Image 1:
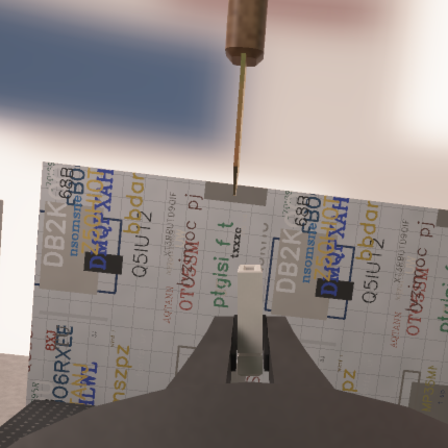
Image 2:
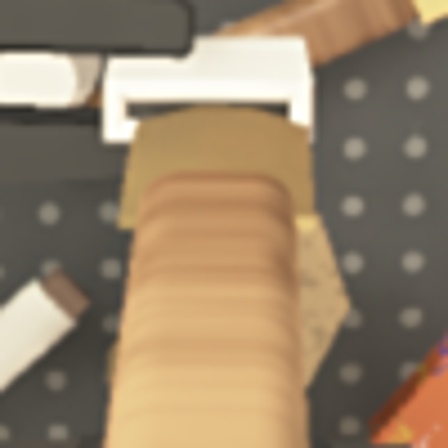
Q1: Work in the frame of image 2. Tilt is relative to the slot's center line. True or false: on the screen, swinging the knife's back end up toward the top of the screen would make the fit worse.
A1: False

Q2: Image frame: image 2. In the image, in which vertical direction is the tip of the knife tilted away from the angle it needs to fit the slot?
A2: Up

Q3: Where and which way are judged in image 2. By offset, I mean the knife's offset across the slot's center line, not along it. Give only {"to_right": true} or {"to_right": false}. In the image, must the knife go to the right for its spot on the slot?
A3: {"to_right": false}

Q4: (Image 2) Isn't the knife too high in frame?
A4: Yes

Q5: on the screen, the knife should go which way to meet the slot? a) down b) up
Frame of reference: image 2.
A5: a
